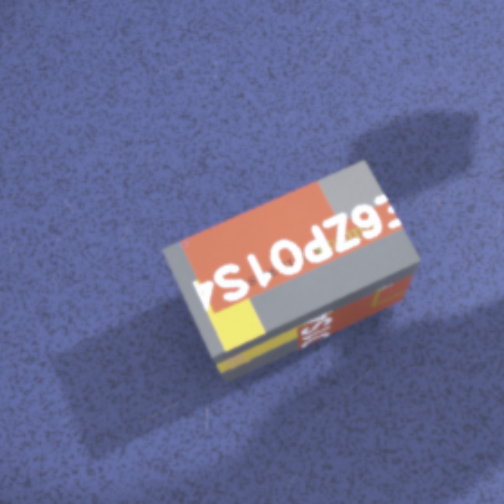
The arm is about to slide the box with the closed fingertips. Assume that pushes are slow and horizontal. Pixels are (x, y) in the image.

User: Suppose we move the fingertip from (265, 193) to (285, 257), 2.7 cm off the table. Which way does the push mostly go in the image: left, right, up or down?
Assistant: down

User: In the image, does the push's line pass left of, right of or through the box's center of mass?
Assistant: Through it

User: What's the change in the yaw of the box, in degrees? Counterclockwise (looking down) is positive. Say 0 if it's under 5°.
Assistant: 0
